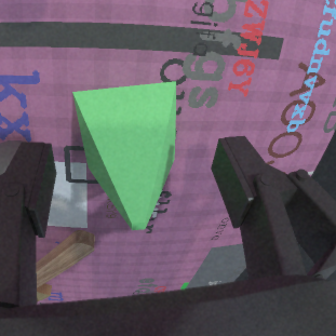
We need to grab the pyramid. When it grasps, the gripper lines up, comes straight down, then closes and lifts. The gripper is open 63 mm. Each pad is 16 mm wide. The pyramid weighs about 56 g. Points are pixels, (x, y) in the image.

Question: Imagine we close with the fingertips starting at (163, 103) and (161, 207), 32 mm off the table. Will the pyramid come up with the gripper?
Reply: Yes.
